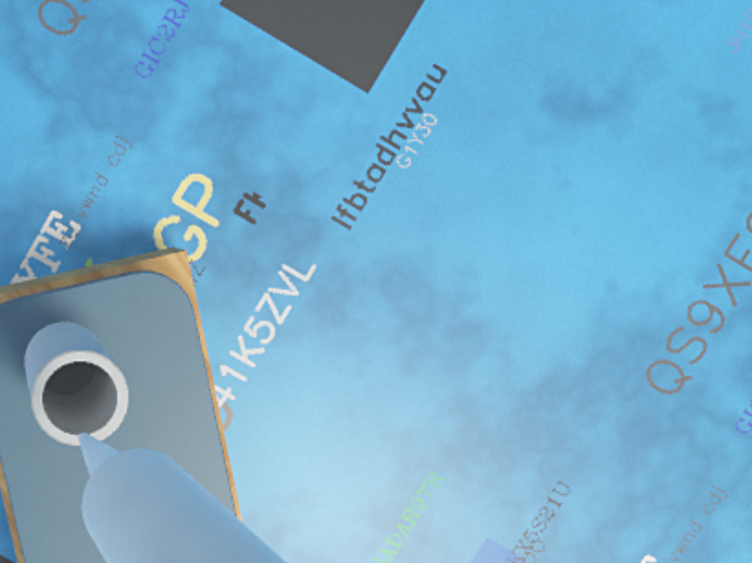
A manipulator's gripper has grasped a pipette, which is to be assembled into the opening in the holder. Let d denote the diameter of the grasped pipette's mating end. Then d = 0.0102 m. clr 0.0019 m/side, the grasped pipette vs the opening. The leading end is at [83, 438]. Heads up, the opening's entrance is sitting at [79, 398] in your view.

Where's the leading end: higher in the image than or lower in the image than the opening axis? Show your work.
Leading end at [83, 438], opening at [79, 398]
Gap along the axis ≈ 7.5 mm
Pushed straight in, it lands at [80, 429]
Its miss has a component of 31.1 px toward the bottom of the picture
Scale that way ≈ 5.29 px/mm
Offset = 31.1 / 5.29 = 5.9 mm
So: lower
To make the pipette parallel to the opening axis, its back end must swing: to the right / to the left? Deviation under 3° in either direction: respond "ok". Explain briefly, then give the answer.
Leading end at [83, 438]
50 mm back along its center line: [146, 514]
If it were straight, that would be at [112, 516]
The difference has a component of 33.7 px to the right
At about 7.41 px/mm, that's 33.7 / 7.41 = 4.5 mm
Its back end leans asin(4.5 / 50) = 5° that way, so its leading end points to the left
So: left
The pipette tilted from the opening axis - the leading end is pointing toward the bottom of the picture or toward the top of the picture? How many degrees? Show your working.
Leading end at [83, 438]
50 mm back along its center line: [146, 514]
If it were straight, that would be at [112, 516]
The difference has a component of 2.1 px toward the top of the picture
At about 7.19 px/mm, that's 2.1 / 7.19 = 0.3 mm
Its back end leans asin(0.3 / 50) = 0° that way
So: 0°
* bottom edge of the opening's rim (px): [79, 435]
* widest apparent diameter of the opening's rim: 76 px
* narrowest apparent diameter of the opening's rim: 74 px
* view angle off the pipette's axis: 15°
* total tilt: 5°
